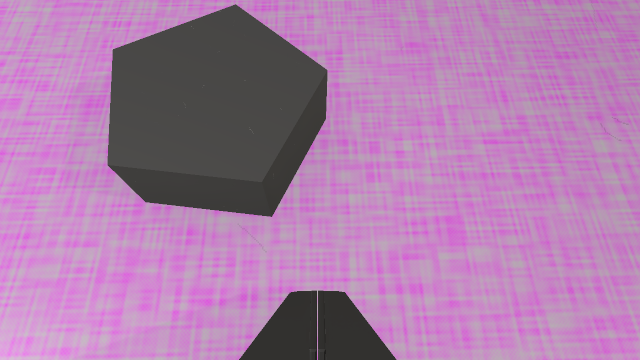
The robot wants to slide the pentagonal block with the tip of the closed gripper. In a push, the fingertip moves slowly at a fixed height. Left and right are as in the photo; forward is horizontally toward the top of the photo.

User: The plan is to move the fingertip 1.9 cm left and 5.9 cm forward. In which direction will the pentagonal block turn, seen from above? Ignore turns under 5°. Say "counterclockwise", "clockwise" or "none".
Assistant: counterclockwise

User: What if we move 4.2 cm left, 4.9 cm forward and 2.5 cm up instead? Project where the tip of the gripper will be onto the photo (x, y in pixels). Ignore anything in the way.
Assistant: (176, 111)

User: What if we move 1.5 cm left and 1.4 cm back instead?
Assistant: (266, 348)

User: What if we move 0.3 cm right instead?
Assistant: (329, 296)
